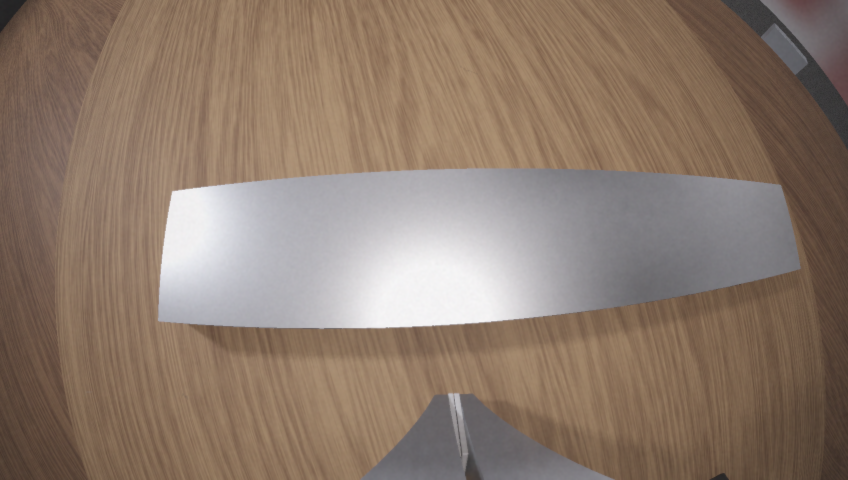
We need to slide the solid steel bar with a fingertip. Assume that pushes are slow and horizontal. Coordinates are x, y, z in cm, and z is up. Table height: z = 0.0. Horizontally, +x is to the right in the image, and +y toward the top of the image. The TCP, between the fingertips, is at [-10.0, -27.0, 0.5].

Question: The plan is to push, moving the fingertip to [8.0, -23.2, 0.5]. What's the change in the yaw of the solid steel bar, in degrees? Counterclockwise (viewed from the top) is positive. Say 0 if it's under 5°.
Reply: 0
